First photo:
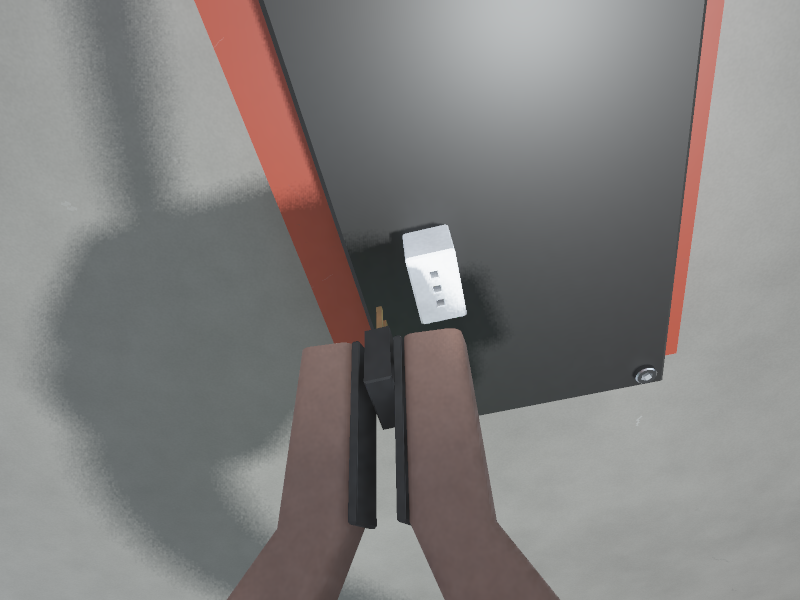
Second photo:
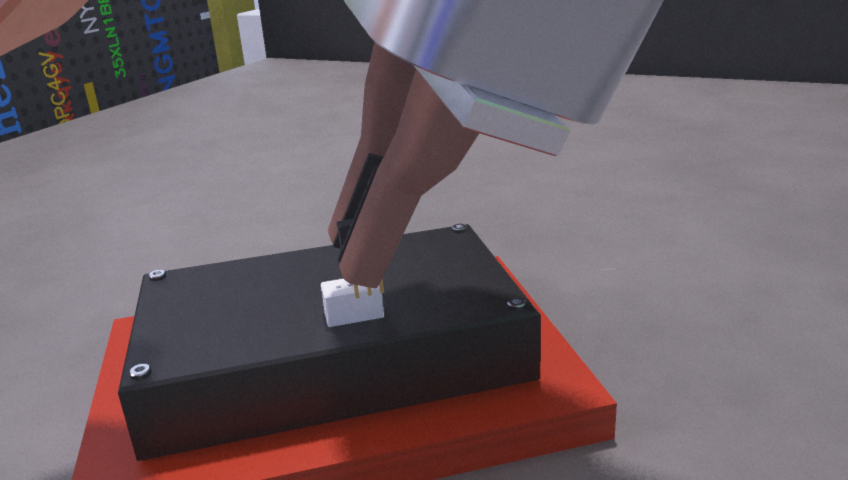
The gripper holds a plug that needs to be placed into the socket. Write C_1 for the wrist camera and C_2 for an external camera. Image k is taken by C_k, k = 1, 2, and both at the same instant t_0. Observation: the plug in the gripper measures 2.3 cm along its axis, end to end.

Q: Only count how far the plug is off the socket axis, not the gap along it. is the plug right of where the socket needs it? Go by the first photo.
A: no
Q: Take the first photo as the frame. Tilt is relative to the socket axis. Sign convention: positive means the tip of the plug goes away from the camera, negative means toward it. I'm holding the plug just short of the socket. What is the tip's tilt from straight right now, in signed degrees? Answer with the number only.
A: 2.3
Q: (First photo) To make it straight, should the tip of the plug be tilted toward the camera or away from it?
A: The tip should be tilted 2.3° toward the camera.
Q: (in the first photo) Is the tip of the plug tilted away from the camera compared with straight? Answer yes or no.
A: yes
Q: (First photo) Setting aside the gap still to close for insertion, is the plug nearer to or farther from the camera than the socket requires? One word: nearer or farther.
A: farther
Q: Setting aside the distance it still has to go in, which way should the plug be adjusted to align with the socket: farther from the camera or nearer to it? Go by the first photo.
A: Nearer
